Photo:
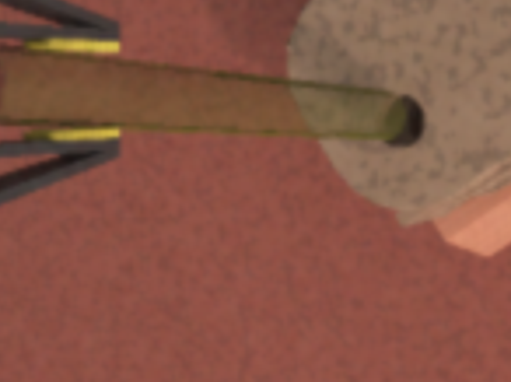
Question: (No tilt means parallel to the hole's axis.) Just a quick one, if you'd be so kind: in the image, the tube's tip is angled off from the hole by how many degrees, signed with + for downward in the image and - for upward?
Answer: +3.3°
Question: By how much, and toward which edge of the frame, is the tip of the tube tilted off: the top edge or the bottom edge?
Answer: 3.3° toward the bottom edge
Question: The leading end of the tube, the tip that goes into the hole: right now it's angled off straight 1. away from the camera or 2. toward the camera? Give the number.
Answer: 2
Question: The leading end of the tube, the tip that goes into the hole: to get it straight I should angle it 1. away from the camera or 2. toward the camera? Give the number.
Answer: 1
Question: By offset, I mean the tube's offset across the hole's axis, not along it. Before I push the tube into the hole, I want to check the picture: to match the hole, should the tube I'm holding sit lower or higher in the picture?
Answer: lower
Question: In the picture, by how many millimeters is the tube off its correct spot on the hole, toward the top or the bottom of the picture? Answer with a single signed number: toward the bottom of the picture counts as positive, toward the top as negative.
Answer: -1.4 mm
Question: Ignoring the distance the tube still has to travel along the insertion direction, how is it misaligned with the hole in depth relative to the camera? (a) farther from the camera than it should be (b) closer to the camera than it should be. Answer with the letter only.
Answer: a
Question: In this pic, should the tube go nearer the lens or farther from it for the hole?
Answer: Nearer
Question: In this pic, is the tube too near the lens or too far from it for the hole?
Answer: Too far
